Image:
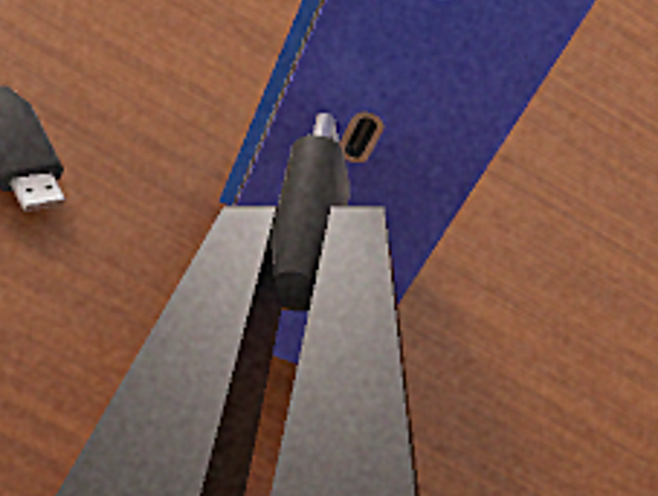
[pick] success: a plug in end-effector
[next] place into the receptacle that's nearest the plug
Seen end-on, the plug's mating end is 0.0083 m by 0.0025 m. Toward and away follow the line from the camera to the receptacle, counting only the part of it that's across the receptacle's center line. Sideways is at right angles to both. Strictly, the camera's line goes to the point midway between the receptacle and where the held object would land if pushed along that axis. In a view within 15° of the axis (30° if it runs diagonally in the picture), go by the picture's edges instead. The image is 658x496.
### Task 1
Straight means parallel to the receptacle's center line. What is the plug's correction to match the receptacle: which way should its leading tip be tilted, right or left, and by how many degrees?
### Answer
Right, 5 degrees
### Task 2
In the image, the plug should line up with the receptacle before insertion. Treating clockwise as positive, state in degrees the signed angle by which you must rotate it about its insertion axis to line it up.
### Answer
+27°
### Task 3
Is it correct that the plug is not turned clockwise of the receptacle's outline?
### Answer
Yes
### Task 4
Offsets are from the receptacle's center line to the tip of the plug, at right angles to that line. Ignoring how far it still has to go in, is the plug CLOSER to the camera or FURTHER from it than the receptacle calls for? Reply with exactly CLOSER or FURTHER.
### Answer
CLOSER
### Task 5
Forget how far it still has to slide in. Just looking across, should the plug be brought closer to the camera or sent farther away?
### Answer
farther away
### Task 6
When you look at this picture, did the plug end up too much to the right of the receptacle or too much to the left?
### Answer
left
